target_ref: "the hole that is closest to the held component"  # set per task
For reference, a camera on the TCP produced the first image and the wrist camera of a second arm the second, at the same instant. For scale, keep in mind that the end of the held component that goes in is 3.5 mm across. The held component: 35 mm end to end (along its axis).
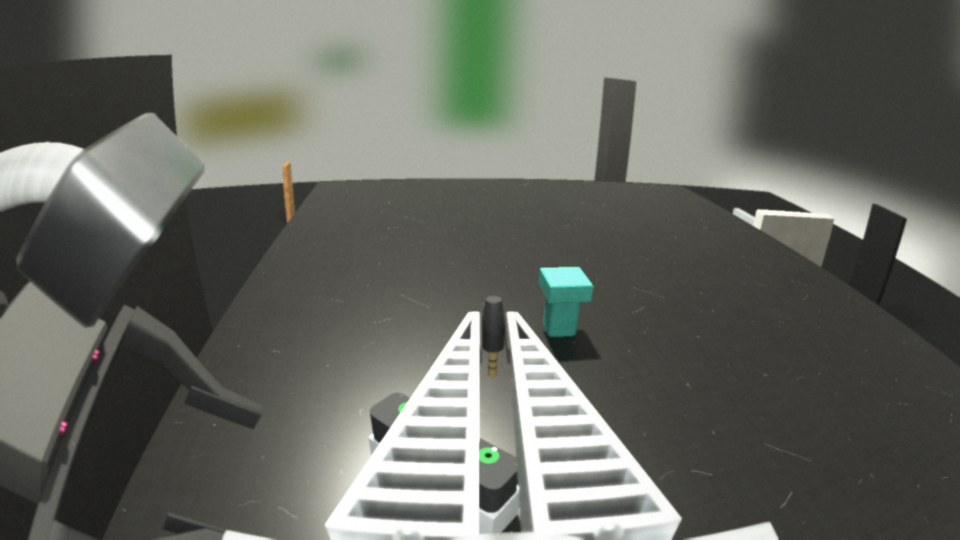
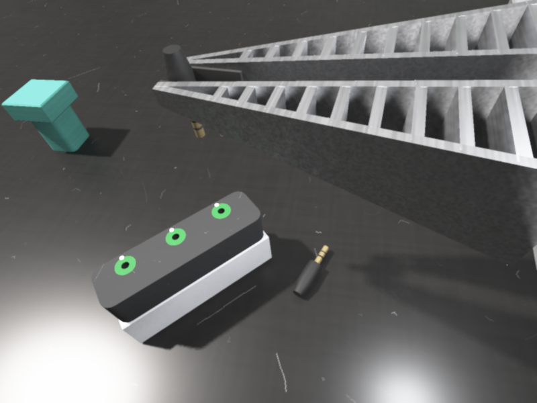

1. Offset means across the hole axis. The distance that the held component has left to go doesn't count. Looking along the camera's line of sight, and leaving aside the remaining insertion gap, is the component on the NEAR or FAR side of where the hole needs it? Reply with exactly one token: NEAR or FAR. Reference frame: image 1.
NEAR
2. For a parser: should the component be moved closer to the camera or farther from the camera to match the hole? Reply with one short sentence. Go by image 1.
It should be moved farther from the camera.
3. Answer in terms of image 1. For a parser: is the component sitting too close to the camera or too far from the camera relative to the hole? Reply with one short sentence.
It is too close to the camera.
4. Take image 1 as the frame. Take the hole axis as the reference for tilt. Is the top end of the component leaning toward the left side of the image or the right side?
Left side
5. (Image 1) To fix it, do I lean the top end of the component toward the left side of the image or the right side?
Right side
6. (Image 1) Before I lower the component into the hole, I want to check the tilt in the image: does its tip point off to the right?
Yes
